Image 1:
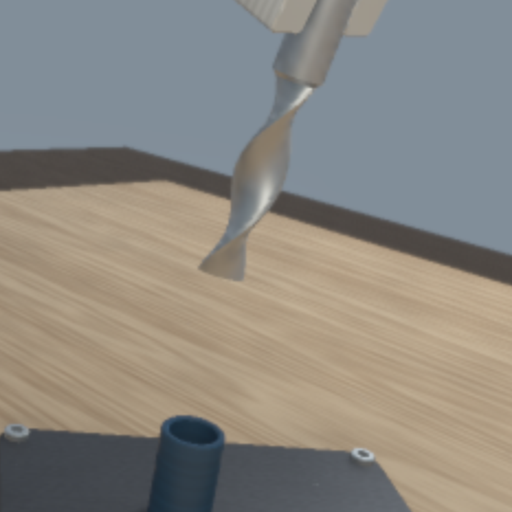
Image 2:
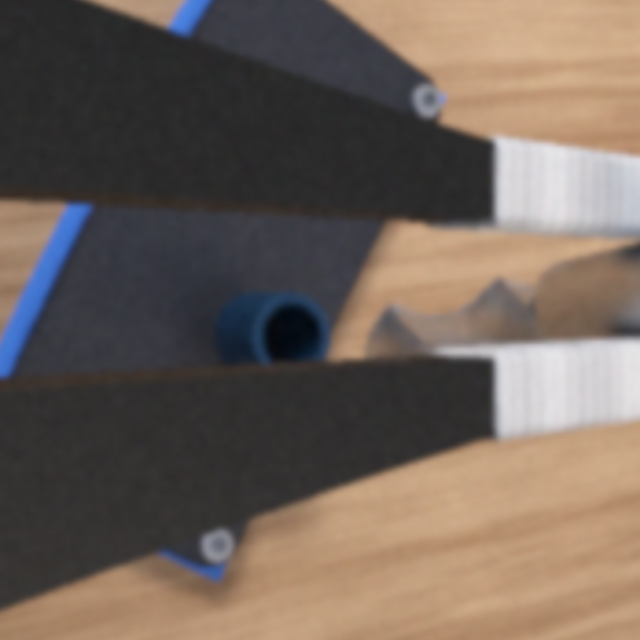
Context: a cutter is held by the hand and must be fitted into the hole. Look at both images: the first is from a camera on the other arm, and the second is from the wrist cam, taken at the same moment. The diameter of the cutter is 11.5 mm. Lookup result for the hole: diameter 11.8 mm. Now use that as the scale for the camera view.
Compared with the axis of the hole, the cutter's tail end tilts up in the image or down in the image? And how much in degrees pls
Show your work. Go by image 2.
Leading end at (380, 345)
50 mm back along its center line: (576, 303)
If it were straight, that would be at (540, 358)
The difference has a component of 57.8 px up in the image
At about 7.93 px/mm, that's 57.8 / 7.93 = 7.3 mm
Its tail end leans asin(7.3 / 50) = 8° that way, so its leading end points down in the image
=> 8° up
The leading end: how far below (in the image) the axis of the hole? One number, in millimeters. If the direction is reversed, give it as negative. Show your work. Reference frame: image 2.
Leading end at (380, 345), hole at (292, 337)
Gap along the axis ≈ 40.7 mm
Pushed straight in, it lands at (292, 337)
Its miss has a component of 0.1 px up in the image
Scale that way ≈ 5.62 px/mm
Offset = 0.1 / 5.62 = 0.0 mm
=> 0.0
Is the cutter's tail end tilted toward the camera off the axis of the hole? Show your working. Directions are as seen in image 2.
If it were straight, the cutter would be seen about 24° from end-on
It's seen about 31° from end-on
Its tail end leans 31 - 24 = 7° away from the camera, so its leading end points toward the camera
=> no
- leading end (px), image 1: (220, 274)
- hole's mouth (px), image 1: (193, 430)
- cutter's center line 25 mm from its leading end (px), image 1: (259, 174)
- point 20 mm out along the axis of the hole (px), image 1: (206, 355)
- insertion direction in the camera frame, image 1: [-0.11, 0.95, 0.29]
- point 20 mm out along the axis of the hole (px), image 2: (332, 341)
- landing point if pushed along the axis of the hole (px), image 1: (193, 430)
